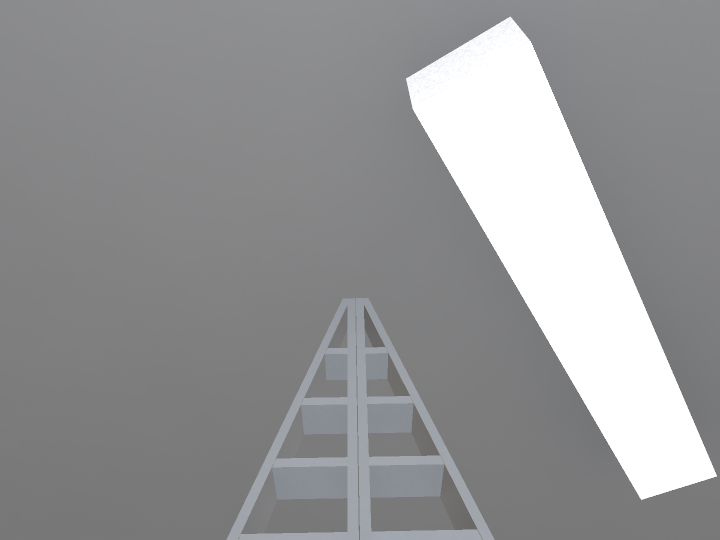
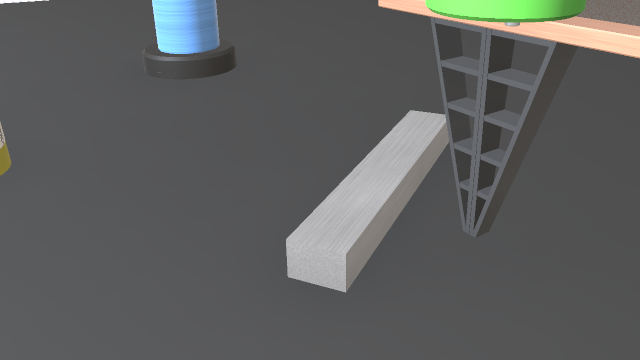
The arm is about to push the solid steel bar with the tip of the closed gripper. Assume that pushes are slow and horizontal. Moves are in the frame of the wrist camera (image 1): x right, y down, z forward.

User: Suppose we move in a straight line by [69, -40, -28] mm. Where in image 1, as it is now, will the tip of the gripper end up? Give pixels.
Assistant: [645, 150]

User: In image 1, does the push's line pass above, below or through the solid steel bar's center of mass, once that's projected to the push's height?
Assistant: Above it

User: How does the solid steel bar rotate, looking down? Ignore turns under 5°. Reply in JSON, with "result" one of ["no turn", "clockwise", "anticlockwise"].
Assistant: {"result": "clockwise"}
